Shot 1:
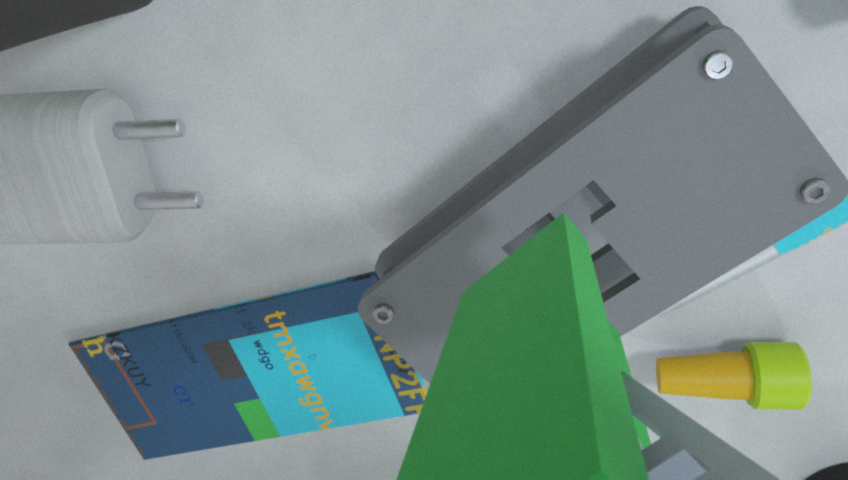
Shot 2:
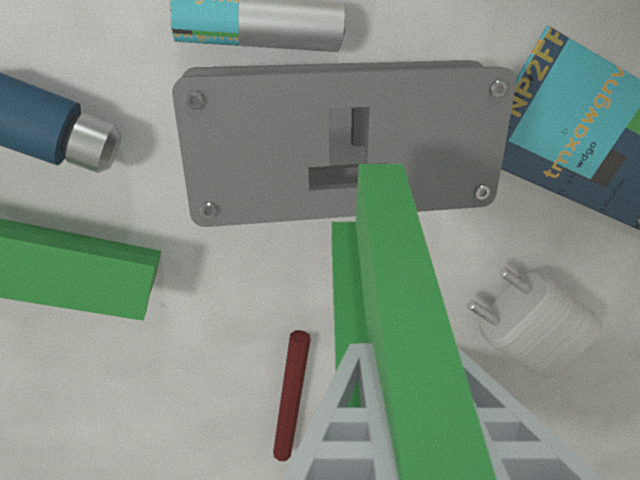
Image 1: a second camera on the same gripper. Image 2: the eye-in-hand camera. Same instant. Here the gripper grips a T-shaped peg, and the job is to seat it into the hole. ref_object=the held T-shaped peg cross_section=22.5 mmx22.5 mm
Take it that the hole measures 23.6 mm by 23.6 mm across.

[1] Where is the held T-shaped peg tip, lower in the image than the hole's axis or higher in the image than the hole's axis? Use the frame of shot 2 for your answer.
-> lower
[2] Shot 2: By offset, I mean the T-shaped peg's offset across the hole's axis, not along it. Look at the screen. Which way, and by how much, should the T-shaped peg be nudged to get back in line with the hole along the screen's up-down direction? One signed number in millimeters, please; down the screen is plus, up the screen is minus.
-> -7.2 mm
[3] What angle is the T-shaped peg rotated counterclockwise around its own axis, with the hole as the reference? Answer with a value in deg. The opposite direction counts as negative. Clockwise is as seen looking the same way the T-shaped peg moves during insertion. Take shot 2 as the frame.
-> 0
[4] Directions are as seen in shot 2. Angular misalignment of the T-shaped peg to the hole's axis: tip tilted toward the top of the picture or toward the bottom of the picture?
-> up
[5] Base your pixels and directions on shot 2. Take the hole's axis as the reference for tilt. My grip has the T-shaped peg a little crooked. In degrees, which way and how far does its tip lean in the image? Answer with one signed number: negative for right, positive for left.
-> -9°
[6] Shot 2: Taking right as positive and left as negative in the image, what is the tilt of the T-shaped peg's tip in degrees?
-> 9°
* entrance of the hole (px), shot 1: [582, 255]
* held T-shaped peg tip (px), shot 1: [553, 302]
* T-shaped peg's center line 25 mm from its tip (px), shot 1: [556, 359]
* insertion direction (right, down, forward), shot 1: [0.15, -0.46, 0.88]
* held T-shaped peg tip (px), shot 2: [377, 204]
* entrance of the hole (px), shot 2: [348, 149]
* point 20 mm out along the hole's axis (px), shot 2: [365, 171]
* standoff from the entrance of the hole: 24.7 mm
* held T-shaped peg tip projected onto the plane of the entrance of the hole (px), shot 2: [355, 172]
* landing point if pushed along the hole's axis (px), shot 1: [552, 236]
